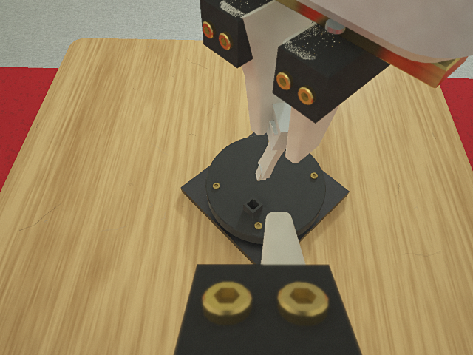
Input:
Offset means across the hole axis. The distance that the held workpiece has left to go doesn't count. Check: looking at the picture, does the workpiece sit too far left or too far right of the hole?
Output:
Too far right

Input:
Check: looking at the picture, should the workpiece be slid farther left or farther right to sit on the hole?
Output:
Farther left

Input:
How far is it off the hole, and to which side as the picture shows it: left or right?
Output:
3.3 mm to the right

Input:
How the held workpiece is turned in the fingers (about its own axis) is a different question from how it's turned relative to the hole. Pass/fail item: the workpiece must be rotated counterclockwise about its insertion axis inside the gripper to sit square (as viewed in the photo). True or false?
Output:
True

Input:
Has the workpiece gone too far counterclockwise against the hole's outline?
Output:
No

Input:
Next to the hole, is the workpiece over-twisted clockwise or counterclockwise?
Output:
clockwise

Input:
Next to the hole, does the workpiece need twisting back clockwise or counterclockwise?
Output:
counterclockwise

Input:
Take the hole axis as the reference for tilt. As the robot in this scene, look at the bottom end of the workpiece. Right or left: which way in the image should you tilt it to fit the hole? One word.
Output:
right

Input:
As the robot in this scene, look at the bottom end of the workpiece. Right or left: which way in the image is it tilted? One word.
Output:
left

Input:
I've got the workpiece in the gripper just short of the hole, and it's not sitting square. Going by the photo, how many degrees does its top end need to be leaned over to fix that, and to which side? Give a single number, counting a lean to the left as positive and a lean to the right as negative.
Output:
9°

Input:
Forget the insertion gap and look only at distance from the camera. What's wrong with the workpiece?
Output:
Too far from the camera.

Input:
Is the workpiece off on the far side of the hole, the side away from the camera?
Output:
Yes

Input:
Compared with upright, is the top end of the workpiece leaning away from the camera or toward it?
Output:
toward
